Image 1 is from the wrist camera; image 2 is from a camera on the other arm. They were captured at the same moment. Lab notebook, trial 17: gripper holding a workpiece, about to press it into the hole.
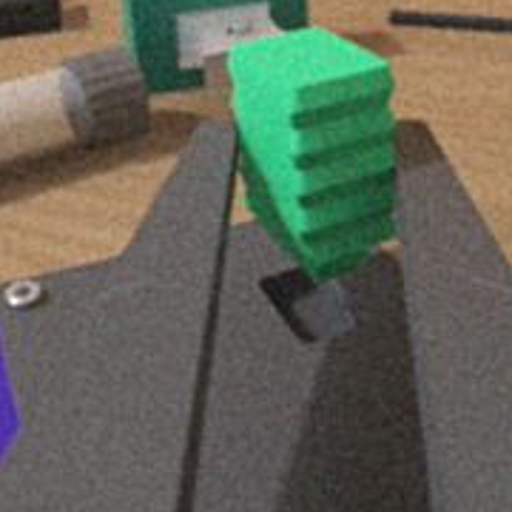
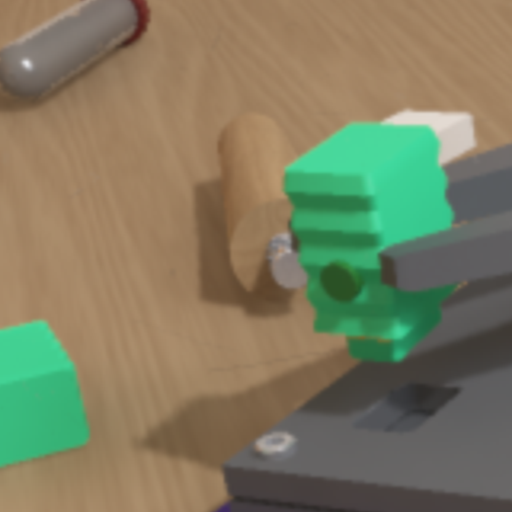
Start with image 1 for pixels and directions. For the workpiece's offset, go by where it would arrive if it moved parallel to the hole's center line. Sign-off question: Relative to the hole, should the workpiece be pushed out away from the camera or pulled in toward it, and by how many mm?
Out away from the camera, 0.8 mm
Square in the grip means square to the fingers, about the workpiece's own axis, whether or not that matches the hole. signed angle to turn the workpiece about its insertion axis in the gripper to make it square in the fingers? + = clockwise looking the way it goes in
+27°
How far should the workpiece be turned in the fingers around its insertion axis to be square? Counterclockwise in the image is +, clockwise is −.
-27°
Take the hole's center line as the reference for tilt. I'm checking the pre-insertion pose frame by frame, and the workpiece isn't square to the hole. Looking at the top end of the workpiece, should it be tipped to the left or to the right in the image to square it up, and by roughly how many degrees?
To the right, about 2°
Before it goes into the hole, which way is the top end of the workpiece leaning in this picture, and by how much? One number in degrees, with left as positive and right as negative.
2°
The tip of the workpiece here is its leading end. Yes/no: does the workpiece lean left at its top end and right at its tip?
yes
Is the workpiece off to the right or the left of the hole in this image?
The right
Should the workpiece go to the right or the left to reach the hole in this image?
The left
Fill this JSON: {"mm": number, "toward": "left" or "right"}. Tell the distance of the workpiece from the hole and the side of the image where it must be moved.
{"mm": 1.6, "toward": "left"}
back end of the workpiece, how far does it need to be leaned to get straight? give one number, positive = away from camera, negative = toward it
-4°
